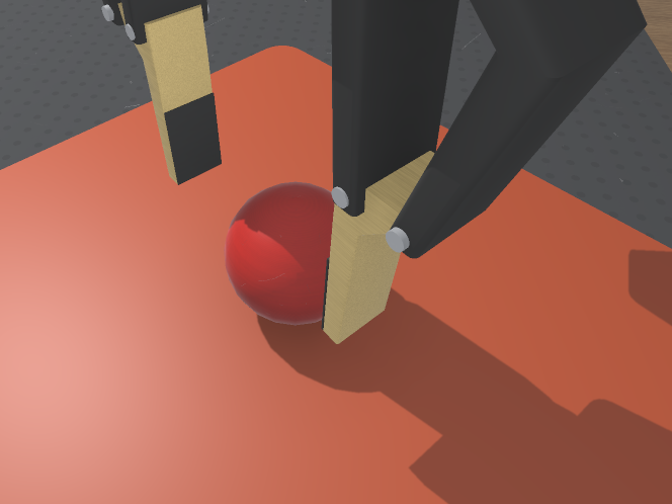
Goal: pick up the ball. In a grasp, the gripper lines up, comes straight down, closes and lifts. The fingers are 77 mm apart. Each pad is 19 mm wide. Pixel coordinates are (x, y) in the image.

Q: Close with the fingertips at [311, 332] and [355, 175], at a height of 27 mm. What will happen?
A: It's held firmly, and lifts cleanly.
